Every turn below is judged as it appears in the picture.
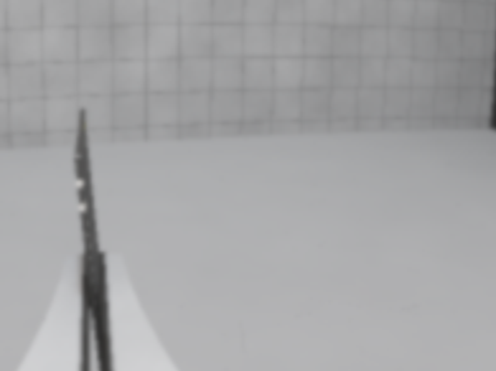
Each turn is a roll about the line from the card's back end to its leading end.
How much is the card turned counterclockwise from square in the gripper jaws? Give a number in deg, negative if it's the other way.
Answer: 5
